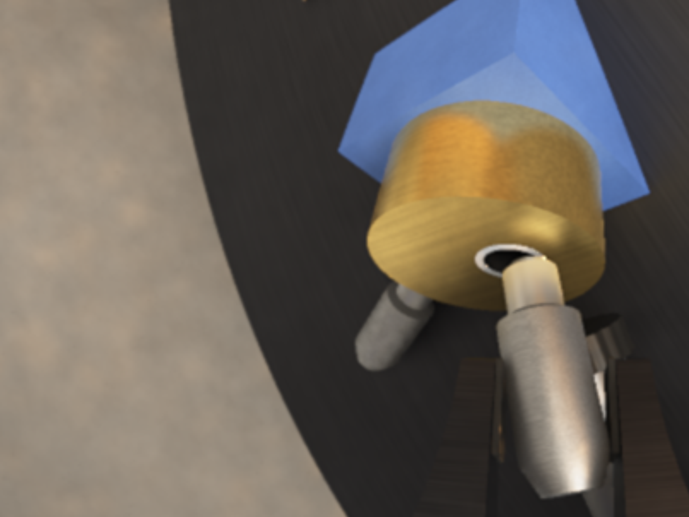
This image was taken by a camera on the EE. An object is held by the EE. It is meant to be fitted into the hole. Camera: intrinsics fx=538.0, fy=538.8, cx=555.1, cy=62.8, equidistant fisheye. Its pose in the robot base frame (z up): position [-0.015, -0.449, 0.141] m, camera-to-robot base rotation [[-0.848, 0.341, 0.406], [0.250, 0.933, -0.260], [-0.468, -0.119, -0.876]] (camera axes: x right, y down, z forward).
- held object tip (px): (528, 265)
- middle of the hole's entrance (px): (511, 262)
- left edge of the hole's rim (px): (483, 260)
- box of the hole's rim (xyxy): [483, 248, 539, 274]
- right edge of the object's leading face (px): (547, 263)
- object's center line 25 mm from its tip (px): (547, 370)
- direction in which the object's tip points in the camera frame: [-0.18, -0.65, 0.74]
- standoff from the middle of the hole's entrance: 2 mm
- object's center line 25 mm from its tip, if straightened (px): (523, 371)
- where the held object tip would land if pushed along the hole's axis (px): (528, 258)

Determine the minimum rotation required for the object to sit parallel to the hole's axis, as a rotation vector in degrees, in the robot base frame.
[7, 6, -7]

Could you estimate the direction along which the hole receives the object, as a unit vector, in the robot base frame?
[0.08, -0.80, -0.59]

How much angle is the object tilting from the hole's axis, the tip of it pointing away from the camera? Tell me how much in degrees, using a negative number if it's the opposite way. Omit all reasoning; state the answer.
0

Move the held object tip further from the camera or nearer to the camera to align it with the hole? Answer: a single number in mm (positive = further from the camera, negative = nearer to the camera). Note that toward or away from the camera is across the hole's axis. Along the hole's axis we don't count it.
2

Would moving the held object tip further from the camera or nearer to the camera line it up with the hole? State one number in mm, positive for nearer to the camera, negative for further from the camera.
-2

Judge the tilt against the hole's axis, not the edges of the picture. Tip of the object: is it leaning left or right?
Left.

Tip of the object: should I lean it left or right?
Right.

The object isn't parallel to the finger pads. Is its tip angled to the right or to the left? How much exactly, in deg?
10° left
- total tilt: 11°
